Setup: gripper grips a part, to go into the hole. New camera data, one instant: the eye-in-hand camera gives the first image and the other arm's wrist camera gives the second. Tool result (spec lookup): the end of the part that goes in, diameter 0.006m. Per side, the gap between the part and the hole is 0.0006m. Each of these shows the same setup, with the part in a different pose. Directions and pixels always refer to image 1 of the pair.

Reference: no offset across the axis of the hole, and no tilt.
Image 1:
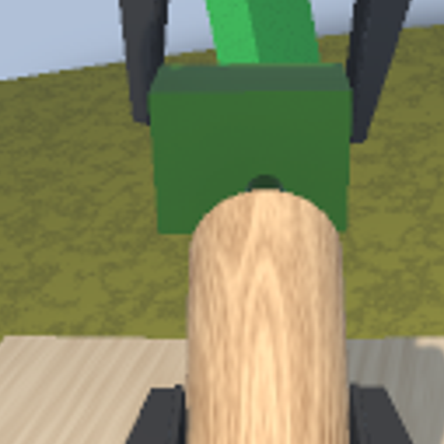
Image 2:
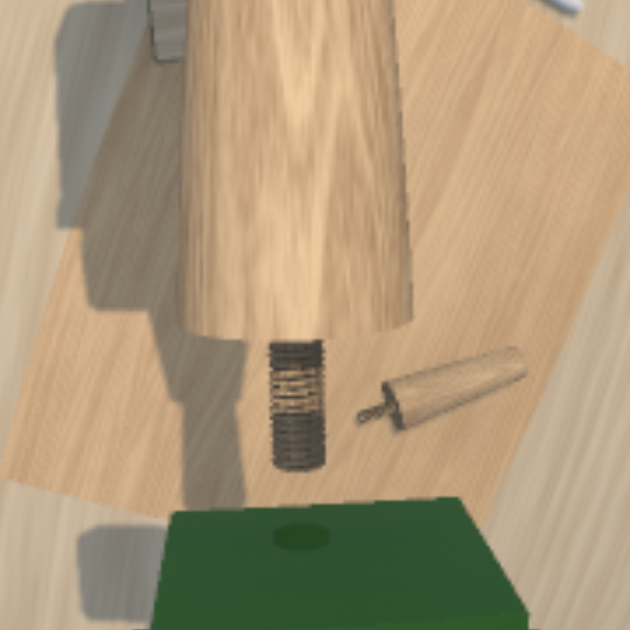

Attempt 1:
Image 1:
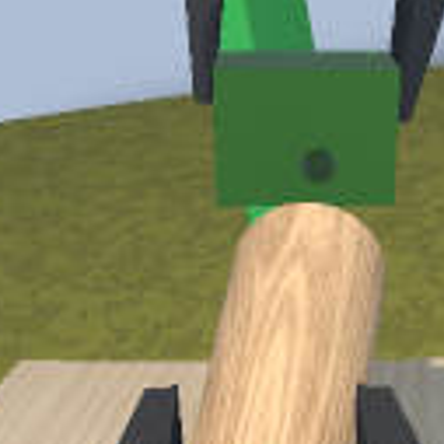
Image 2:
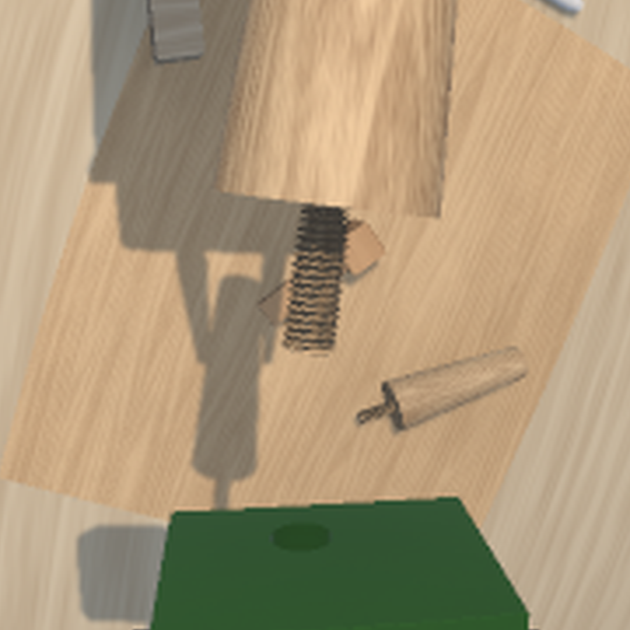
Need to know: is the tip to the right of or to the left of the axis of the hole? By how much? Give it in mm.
Left, 2.3 mm

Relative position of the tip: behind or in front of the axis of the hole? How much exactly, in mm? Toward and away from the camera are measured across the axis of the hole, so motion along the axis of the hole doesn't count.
Behind, 4.2 mm

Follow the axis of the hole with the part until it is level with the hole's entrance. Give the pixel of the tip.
(310,187)

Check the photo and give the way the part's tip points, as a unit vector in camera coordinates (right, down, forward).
[0.12, -0.41, 0.91]

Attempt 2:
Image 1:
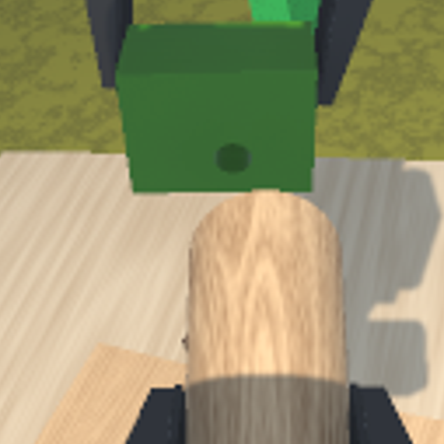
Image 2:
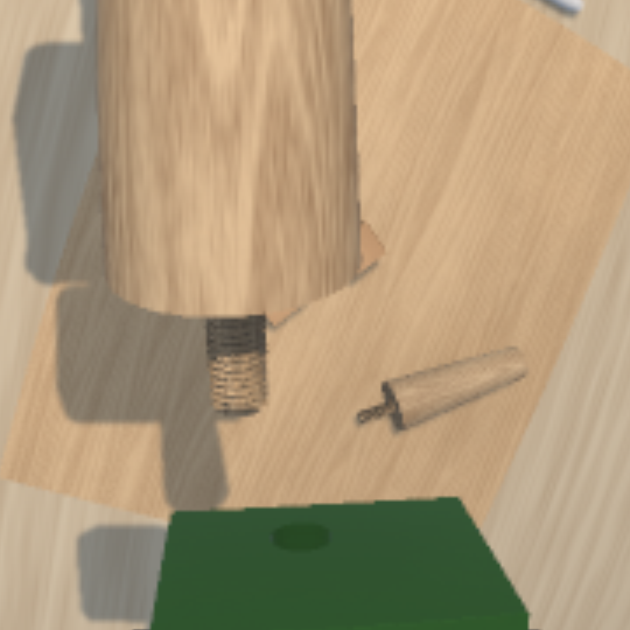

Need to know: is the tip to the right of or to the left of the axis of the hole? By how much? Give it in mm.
Right, 6.0 mm

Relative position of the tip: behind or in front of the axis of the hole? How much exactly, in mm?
In front, 1.0 mm

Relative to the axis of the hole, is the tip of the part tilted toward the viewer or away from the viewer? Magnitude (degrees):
Away, 16.6 degrees

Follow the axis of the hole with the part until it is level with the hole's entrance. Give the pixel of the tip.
(264,155)

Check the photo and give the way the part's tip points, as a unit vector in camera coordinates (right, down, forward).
[-0.02, -0.46, 0.89]

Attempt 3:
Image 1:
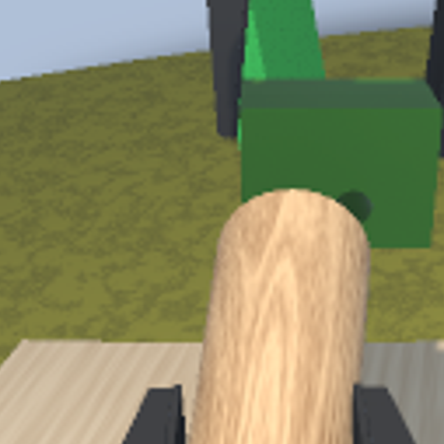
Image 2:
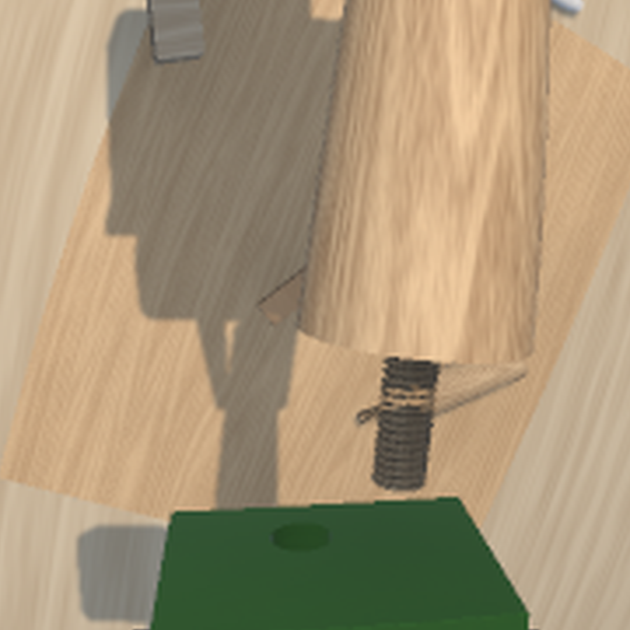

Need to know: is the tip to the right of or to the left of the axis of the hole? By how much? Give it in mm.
Left, 9.6 mm

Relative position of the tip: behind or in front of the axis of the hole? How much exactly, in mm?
In front, 4.6 mm

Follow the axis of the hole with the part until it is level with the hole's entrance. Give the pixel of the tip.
(296,195)

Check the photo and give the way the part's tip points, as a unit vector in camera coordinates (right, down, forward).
[0.07, -0.46, 0.89]
